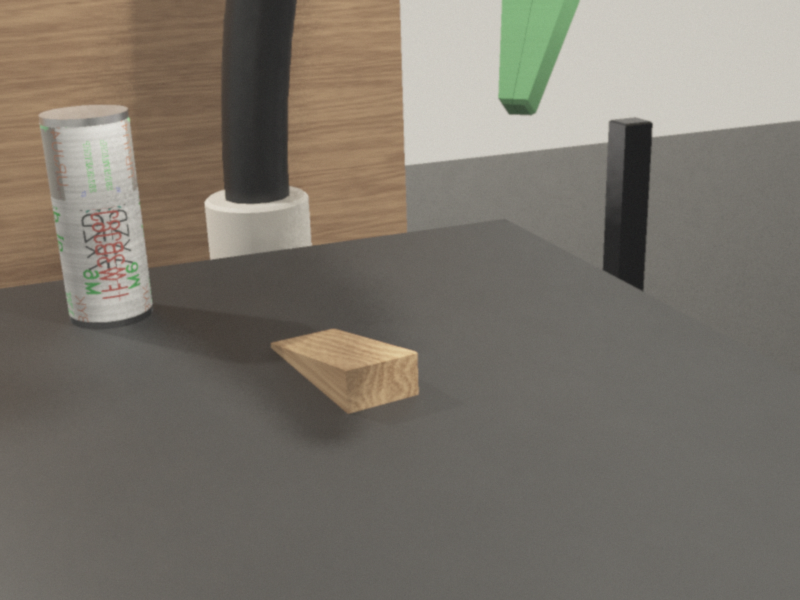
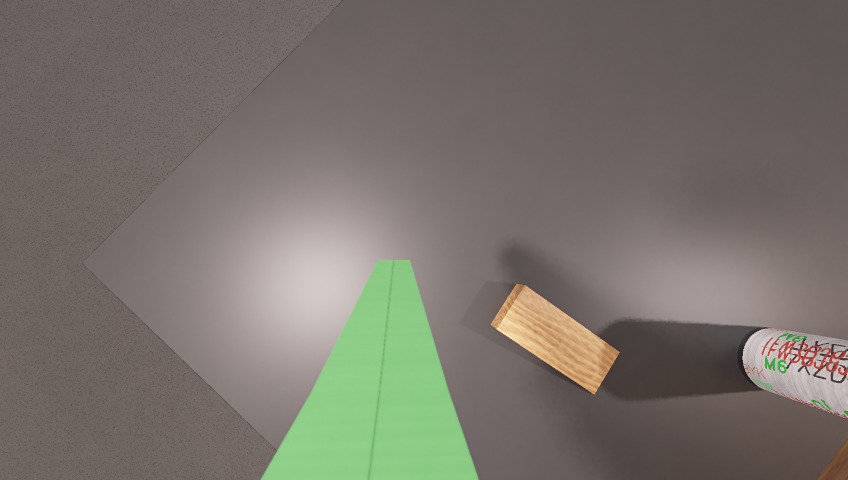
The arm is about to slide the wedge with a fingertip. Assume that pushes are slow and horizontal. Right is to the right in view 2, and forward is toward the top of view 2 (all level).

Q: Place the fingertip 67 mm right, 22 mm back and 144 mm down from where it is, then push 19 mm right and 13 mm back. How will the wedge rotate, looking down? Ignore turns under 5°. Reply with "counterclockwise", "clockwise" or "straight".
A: straight
